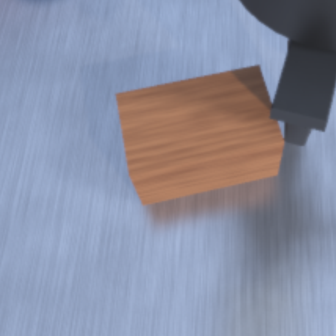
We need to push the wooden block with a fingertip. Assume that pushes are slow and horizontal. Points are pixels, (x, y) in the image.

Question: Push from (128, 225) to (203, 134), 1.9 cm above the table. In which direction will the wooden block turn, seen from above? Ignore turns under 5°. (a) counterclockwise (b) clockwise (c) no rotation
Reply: b
